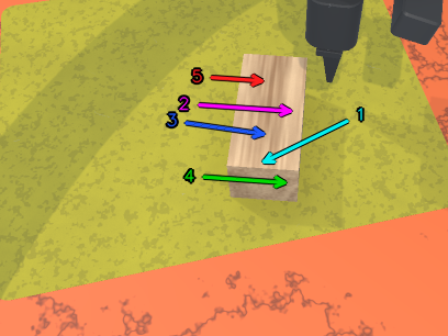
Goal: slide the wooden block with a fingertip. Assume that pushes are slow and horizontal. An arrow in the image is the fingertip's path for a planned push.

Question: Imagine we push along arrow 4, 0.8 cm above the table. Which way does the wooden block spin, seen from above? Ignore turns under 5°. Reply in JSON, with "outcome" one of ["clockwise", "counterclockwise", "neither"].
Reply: {"outcome": "counterclockwise"}

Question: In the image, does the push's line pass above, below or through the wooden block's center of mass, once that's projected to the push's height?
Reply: Below it

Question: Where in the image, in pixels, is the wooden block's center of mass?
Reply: (269, 125)

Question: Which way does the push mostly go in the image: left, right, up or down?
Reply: right

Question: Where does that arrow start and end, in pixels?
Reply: From (204, 177) to (284, 182)
